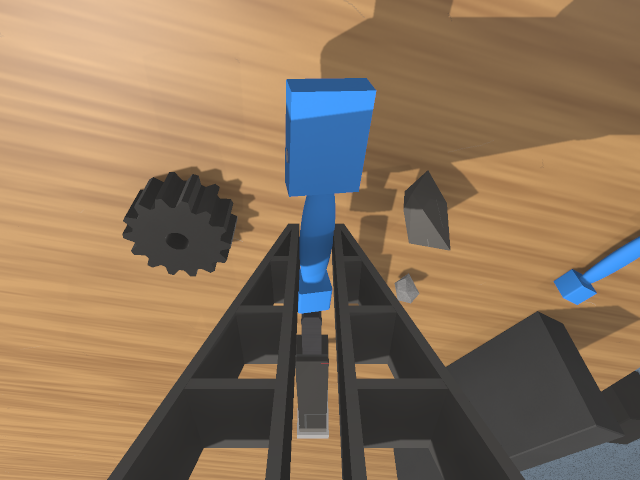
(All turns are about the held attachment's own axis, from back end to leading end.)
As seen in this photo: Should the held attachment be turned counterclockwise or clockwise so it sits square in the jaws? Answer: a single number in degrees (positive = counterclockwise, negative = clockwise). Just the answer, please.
-11.9
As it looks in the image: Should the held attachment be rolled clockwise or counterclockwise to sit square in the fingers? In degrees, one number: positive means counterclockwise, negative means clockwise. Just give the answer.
-11.9
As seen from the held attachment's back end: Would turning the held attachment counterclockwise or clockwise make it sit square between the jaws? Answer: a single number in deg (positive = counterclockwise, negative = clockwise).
-11.9
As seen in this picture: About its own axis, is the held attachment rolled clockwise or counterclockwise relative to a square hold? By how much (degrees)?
Counterclockwise, 11.9°
